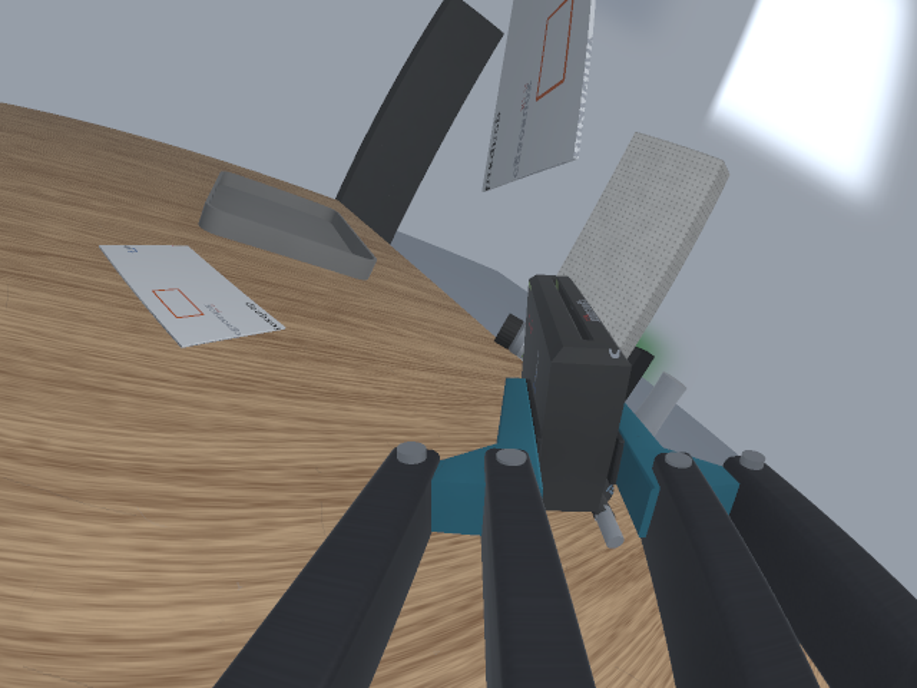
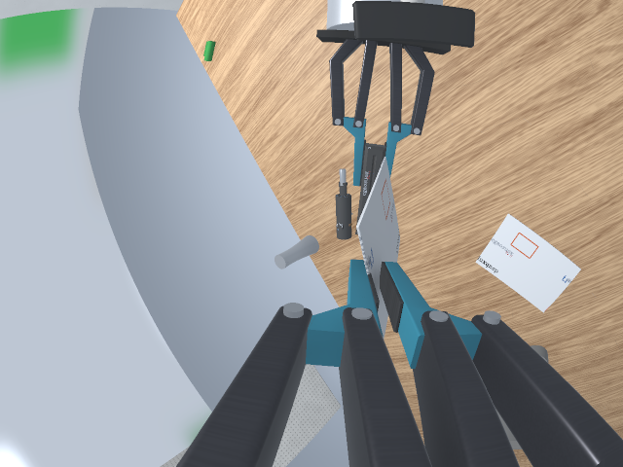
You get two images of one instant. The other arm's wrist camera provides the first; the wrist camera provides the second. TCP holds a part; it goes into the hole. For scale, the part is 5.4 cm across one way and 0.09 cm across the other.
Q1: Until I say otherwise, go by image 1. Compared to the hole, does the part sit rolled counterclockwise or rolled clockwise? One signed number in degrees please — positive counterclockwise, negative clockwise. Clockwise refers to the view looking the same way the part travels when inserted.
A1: 18
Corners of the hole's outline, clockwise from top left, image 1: x=551, y=277, x=556, y=277, x=590, y=337, x=582, y=337
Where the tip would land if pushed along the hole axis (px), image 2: x=390, y=190
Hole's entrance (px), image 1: x=566, y=300
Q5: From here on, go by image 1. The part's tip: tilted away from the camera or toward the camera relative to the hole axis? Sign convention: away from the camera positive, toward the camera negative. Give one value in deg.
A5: -11
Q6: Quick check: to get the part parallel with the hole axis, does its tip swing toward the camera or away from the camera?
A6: Away
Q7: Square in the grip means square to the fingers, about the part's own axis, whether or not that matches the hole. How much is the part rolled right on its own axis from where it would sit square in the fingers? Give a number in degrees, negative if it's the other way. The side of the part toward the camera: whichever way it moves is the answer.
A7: 18
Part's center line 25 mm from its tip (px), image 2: x=389, y=218
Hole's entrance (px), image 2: x=370, y=194
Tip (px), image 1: x=517, y=179
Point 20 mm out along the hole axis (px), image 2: x=370, y=201
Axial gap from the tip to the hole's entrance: 28 mm
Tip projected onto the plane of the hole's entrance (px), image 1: x=511, y=302
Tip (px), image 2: x=393, y=199
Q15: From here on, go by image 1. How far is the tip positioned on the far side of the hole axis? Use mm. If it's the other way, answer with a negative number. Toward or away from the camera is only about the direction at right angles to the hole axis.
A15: -6
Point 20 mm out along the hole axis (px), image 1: x=573, y=218
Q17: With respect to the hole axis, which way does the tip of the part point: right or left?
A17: Left
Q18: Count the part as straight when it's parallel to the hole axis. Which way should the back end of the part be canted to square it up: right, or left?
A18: It should be canted left.
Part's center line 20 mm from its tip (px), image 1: x=529, y=97
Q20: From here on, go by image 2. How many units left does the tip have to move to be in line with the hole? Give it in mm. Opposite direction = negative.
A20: 14
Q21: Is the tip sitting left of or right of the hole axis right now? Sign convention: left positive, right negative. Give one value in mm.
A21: -14
